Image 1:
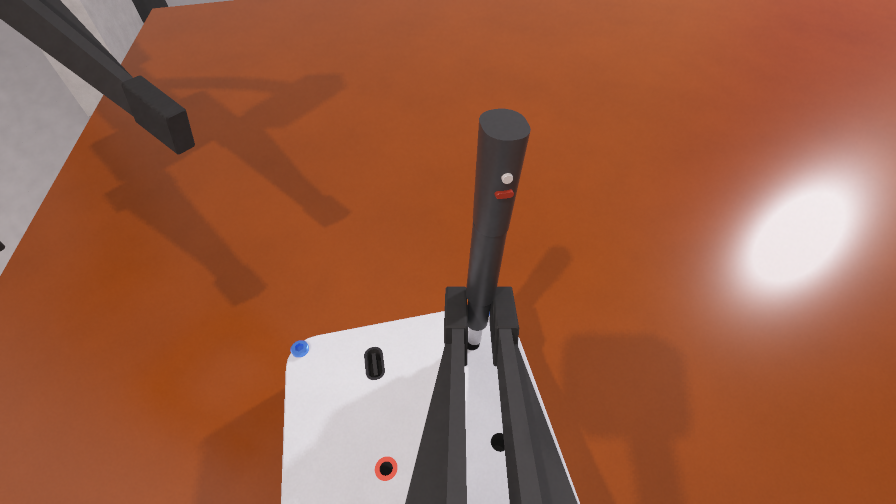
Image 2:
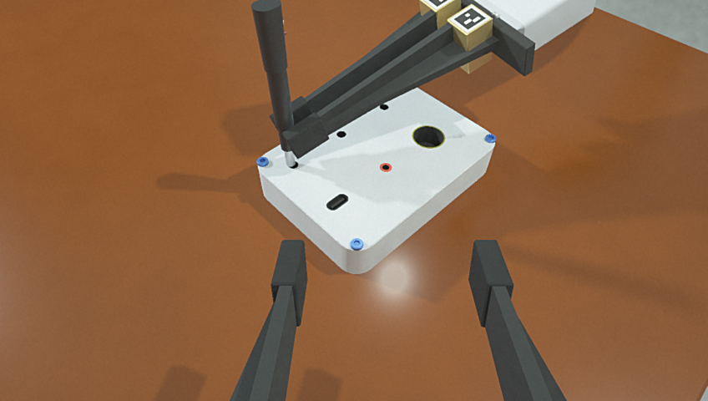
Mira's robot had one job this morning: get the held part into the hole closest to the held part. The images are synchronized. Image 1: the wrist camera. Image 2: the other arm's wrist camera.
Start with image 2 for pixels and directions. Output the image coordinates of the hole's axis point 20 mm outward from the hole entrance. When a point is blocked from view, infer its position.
(290, 139)
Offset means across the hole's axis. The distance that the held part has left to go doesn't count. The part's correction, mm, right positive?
1.5 mm
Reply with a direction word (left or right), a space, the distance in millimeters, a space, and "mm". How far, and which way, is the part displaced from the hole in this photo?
left 1.5 mm
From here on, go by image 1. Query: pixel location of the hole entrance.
(471, 343)
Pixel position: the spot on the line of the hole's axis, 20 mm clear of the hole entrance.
(473, 314)
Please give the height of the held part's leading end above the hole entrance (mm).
0.9 mm
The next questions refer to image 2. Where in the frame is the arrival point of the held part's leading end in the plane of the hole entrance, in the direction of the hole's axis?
(290, 164)
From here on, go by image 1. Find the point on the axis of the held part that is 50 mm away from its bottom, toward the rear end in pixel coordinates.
(486, 254)
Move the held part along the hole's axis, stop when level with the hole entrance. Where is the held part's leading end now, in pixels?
(474, 340)
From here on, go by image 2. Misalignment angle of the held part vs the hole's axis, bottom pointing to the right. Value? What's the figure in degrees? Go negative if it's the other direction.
1
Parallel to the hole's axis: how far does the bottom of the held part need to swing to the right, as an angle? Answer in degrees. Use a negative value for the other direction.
-1
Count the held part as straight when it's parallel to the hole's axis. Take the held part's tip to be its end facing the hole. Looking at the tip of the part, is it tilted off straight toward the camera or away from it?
Toward
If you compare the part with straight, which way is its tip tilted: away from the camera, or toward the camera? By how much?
Toward the camera, 3 degrees
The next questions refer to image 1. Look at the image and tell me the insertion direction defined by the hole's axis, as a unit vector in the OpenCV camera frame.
[0.02, 0.66, 0.75]
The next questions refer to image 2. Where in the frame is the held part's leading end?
(290, 163)
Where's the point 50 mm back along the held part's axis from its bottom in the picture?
(279, 91)
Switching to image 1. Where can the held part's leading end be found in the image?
(474, 339)
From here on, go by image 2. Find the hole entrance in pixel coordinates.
(293, 164)
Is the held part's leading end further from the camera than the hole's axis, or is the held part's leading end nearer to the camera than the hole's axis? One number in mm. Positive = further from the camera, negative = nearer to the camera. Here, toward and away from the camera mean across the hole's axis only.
0.4
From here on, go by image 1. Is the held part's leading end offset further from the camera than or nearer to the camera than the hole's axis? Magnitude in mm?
further, 1.3 mm
